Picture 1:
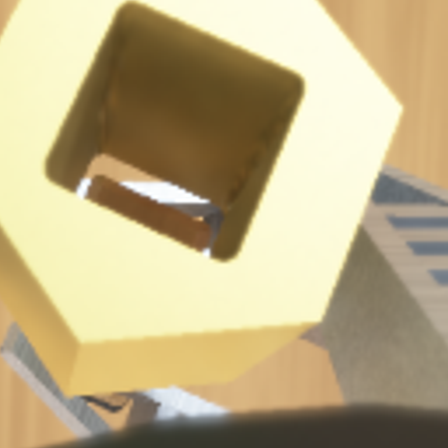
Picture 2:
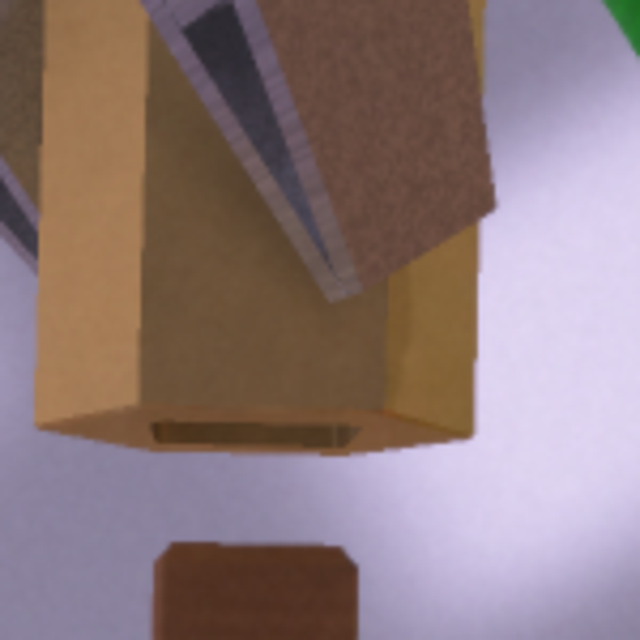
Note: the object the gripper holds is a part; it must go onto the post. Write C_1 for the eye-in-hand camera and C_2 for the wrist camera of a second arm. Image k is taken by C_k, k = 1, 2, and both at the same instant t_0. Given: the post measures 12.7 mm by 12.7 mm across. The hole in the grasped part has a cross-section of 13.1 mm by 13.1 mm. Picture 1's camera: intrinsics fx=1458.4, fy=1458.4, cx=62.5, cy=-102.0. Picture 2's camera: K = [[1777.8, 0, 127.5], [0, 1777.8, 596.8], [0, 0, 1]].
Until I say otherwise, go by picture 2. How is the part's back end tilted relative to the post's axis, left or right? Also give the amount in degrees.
0°

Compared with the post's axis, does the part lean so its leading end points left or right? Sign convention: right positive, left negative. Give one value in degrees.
0

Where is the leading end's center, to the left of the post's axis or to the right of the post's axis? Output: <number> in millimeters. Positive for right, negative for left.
-0.2

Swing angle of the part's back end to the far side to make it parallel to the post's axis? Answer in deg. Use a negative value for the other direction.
0
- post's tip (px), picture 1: (128, 257)
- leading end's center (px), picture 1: (132, 246)
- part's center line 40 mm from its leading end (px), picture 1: (170, 142)
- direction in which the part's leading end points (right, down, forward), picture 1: [-0.02, 0.39, 0.92]
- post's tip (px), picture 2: (253, 547)
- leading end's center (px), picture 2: (253, 435)
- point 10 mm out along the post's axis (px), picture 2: (256, 393)
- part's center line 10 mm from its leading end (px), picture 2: (257, 281)
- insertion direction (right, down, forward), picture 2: [-0.02, 1.00, -0.02]
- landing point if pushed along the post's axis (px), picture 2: (250, 547)
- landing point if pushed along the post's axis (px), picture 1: (128, 258)

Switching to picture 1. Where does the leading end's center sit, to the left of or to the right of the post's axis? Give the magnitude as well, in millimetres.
left, 0.1 mm
